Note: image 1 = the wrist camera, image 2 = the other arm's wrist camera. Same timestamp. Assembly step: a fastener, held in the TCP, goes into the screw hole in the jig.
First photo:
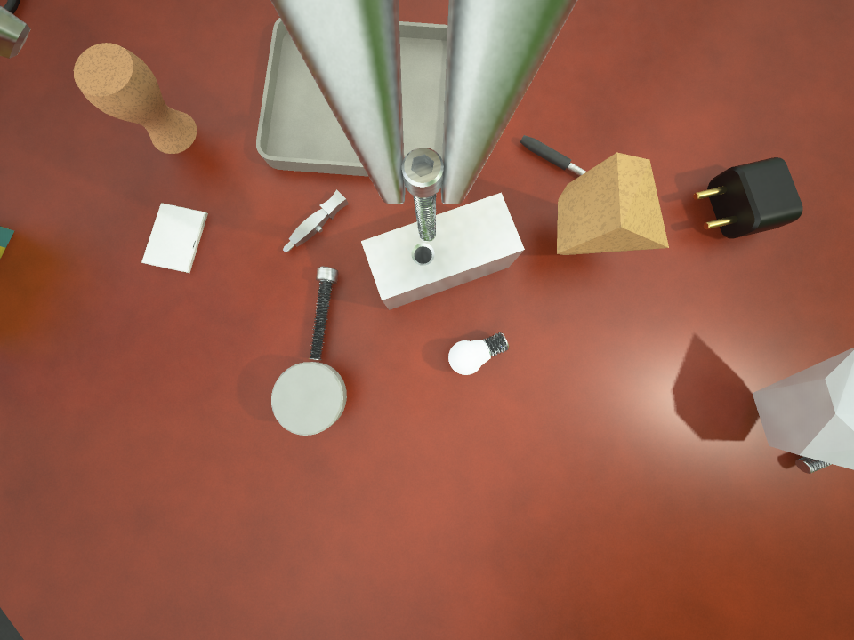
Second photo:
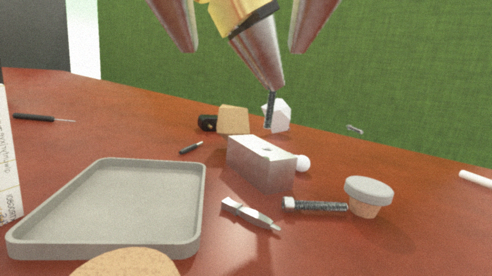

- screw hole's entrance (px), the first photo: x=423, y=254
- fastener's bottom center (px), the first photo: x=427, y=234
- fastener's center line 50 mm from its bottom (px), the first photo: x=423, y=173
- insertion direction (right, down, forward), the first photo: [0.00, 0.12, 0.99]
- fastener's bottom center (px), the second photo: x=267, y=127
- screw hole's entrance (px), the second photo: x=267, y=149
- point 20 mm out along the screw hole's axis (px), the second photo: x=270, y=129
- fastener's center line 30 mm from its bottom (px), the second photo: x=271, y=97
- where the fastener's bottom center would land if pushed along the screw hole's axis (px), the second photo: x=264, y=148
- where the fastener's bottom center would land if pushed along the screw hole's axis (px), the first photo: x=427, y=249

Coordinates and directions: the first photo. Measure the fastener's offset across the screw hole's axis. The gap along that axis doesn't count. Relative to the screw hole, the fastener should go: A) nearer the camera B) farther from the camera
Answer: A

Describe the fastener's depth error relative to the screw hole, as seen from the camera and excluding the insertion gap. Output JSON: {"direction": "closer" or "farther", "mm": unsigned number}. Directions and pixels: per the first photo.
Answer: {"direction": "farther", "mm": 2.6}

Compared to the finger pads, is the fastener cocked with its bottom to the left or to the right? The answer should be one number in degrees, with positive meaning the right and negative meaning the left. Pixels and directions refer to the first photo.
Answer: 2

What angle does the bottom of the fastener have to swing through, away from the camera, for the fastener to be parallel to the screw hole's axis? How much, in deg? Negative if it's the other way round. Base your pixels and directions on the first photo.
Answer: 0
